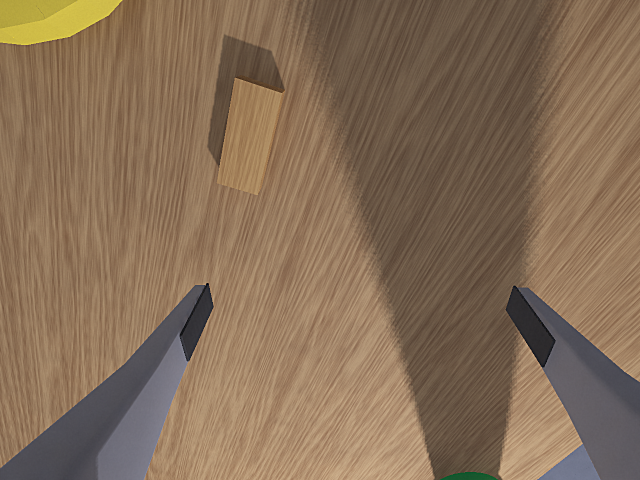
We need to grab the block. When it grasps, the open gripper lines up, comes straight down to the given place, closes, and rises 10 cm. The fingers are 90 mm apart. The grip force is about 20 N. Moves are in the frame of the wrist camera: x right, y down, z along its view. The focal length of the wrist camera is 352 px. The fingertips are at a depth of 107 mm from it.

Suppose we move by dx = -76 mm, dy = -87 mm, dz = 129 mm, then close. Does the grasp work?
Yes

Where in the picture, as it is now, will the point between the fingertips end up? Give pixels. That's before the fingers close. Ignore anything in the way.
(223, 136)

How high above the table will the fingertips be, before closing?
7 mm

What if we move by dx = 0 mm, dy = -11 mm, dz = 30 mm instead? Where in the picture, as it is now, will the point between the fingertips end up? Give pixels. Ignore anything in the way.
(349, 256)

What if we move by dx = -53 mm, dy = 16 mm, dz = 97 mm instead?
(248, 296)

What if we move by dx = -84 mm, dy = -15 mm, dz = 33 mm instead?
(138, 245)

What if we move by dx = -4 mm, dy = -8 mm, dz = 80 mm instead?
(333, 257)

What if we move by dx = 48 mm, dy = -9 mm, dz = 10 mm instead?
(498, 265)

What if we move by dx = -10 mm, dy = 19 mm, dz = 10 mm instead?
(324, 348)
